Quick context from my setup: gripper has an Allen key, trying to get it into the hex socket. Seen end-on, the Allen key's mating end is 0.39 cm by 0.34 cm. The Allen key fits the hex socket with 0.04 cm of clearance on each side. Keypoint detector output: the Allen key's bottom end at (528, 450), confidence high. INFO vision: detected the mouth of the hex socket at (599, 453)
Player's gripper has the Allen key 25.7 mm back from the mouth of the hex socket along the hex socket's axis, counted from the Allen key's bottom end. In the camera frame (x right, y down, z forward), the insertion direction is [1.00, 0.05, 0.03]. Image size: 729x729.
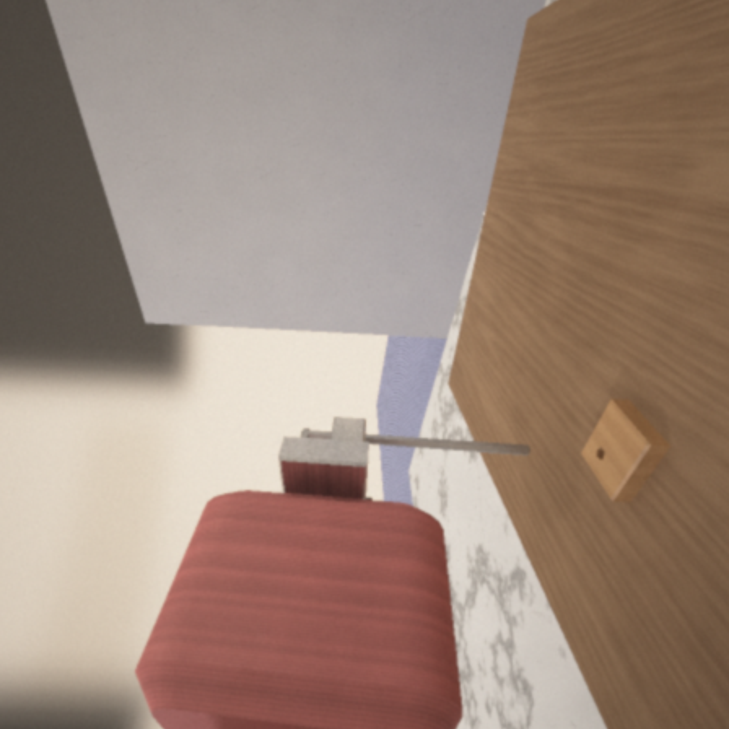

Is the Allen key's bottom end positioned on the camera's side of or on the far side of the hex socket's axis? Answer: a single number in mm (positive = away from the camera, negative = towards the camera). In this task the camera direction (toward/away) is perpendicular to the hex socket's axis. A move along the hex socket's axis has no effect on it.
0.8
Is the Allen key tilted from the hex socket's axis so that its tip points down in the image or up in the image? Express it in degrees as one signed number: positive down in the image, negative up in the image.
1.5
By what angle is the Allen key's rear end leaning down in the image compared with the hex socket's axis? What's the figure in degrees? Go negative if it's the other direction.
-1.5
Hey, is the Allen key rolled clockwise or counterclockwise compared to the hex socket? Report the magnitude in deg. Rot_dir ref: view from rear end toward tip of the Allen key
Hard to tell from this view: somewhere between 38.0 deg clockwise and 15.0 deg counterclockwise. A closer look or another angle would help.
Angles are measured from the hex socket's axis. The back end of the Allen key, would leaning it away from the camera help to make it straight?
No
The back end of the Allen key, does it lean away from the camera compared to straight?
Yes
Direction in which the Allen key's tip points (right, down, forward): [0.99, 0.06, -0.08]
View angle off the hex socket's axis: 56.5 deg
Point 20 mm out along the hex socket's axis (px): (545, 451)
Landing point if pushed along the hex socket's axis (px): (598, 453)
